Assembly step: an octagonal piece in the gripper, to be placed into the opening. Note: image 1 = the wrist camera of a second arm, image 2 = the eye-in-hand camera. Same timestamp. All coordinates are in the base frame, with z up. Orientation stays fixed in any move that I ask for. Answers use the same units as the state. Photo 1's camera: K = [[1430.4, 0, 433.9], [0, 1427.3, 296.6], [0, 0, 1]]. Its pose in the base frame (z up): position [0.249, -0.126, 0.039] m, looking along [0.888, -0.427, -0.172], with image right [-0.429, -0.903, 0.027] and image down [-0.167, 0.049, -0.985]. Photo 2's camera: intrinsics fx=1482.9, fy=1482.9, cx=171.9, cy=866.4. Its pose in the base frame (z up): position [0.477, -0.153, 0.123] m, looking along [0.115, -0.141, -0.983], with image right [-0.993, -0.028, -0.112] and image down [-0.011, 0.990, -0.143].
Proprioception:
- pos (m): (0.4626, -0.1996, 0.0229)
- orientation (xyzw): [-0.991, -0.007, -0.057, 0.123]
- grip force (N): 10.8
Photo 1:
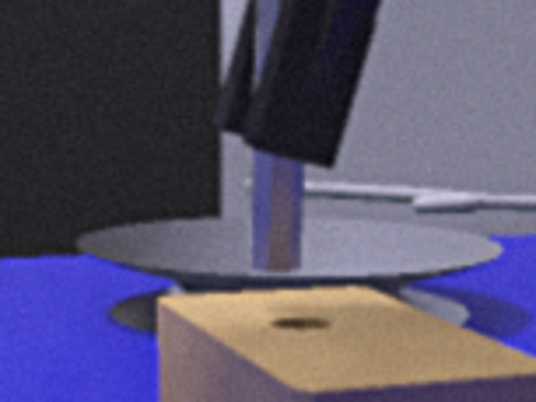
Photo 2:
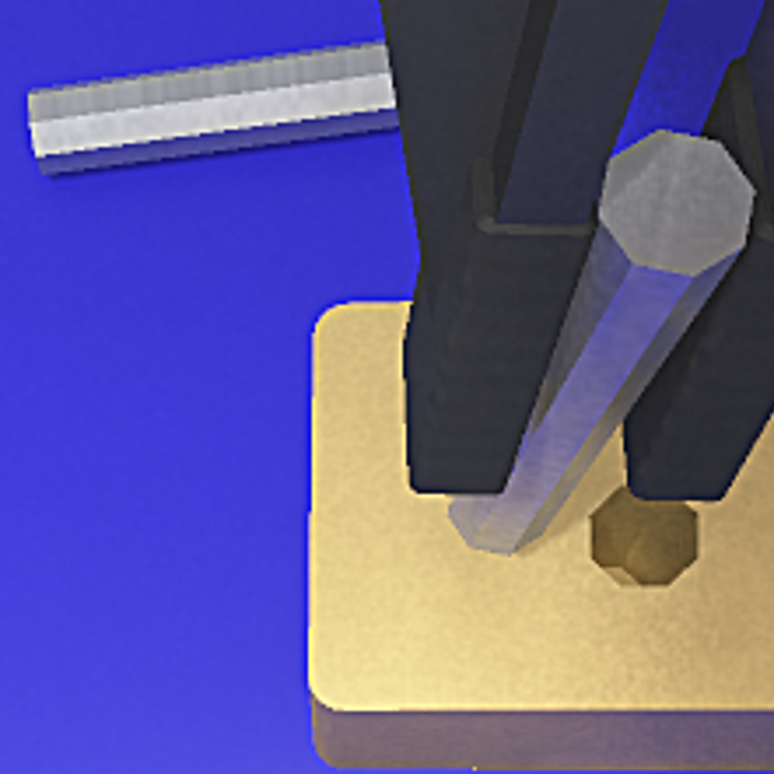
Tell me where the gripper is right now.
(0.4626, -0.1996, 0.0229)
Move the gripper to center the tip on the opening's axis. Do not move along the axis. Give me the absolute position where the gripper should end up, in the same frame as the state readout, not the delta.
(0.4495, -0.1995, 0.0229)
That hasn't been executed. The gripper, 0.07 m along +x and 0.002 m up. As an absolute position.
(0.5326, -0.1996, 0.0249)
